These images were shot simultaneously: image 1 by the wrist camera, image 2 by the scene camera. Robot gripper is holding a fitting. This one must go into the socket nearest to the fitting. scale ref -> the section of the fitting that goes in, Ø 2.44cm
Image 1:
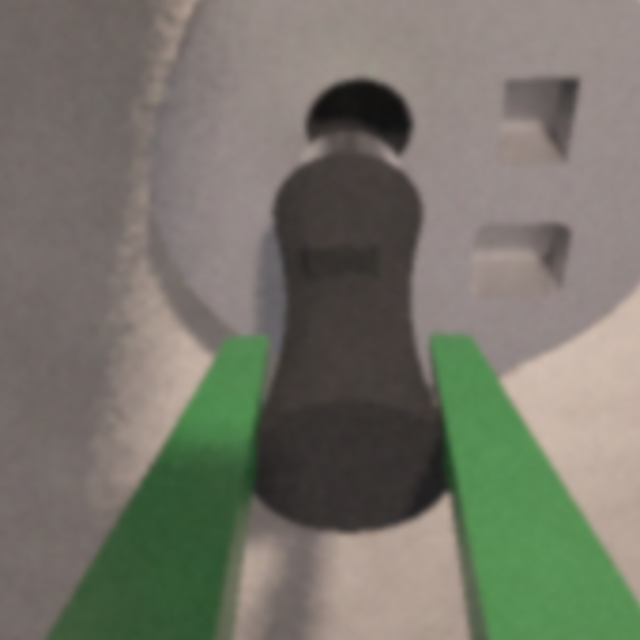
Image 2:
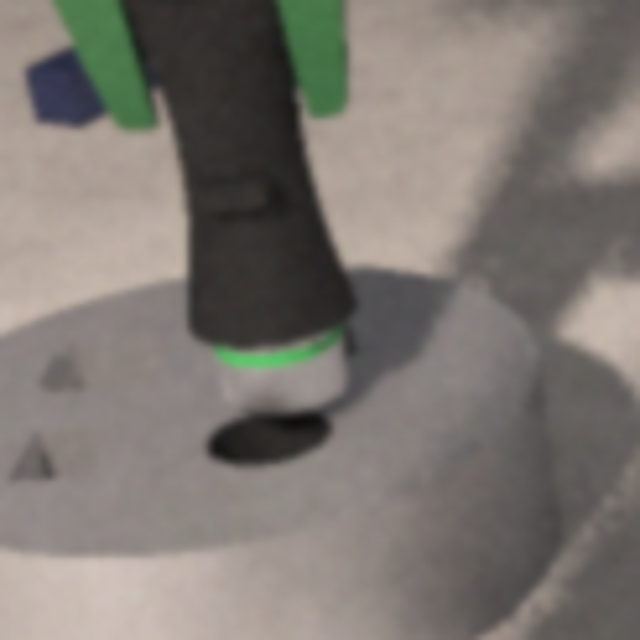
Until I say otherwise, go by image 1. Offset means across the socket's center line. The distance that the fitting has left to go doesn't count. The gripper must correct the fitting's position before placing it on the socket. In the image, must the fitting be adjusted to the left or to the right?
To the right
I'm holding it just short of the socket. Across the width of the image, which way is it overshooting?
To the left.
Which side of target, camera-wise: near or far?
Far.
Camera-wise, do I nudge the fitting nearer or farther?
nearer
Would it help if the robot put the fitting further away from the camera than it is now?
No
